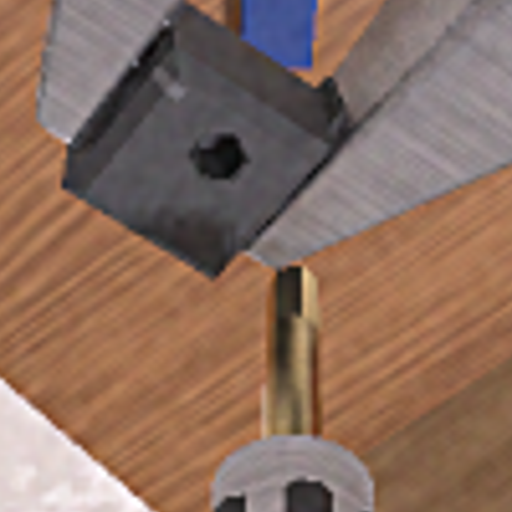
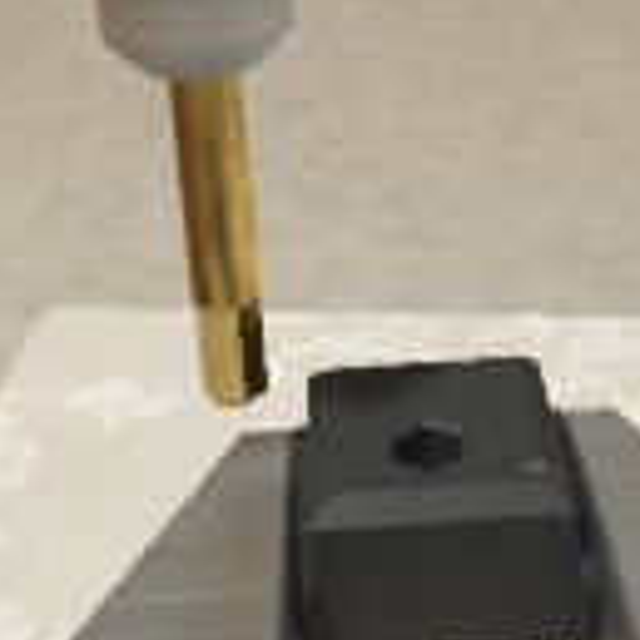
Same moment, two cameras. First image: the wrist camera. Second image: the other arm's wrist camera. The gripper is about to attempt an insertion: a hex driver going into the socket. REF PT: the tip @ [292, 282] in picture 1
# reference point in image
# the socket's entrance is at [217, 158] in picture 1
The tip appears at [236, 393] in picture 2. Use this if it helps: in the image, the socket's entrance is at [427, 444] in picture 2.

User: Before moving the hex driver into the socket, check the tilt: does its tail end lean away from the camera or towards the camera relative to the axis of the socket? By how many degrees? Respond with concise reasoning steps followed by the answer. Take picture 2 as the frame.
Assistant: If it were straight, the hex driver would be seen about 56° from end-on
It's seen about 61° from end-on
Its tail end leans 61 - 56 = 5° away from the camera, so its tip points towards the camera
=> 5° away
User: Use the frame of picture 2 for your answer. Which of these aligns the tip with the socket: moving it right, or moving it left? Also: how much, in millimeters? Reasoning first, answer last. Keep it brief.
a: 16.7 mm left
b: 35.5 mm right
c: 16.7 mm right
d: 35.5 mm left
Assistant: Tip at [236, 393], socket at [427, 444]
Gap along the axis ≈ 1.4 mm
Pushed straight in, it lands at [237, 406]
Its miss has a component of 185.2 px left
Scale that way ≈ 11.12 px/mm
Offset = 185.2 / 11.12 = 16.7 mm
=> c
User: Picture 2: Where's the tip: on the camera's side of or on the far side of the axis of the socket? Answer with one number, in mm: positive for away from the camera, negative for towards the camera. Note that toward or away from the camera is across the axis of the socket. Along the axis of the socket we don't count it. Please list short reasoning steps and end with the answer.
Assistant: Picture 2: tip at [236, 393], socket at [427, 444]
Picture 1: tip at [292, 282], socket at [217, 158]
Let g be the gap along the axis, d the offset away from picture 2's camera, and s the offset to the right in picture 2
s ≈ -16.7 mm
In picture 2 it looks 5.3 mm out along the axis: 0.81 g + 0.59 d + 0.04 s = 5.3
In picture 1 it looks 8.5 mm across the axis (right is positive): -0.59 d - 0.81 s = 8.5
Solving: g = 1.2 mm, d = 8.5 mm
=> 8.5
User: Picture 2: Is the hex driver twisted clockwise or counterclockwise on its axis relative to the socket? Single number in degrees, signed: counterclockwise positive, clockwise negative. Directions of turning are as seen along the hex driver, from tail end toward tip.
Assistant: 20
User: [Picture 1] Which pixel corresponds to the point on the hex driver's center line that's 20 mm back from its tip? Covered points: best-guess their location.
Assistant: [292, 395]
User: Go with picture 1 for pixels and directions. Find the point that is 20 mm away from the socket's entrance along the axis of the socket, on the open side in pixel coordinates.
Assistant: [220, 253]
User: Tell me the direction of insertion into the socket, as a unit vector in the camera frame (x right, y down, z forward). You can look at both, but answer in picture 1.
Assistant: [0.00, -0.53, 0.85]
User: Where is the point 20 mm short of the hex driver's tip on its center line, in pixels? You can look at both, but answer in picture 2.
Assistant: [215, 191]
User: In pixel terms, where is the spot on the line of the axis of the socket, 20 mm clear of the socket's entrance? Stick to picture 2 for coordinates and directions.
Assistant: [416, 243]
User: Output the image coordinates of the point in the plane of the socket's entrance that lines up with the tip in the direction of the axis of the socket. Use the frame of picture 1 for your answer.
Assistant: [292, 276]
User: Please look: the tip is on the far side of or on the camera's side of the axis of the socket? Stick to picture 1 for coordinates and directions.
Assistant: far side
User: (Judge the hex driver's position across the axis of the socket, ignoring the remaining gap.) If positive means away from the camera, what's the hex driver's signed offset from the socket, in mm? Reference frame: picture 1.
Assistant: +16.9 mm
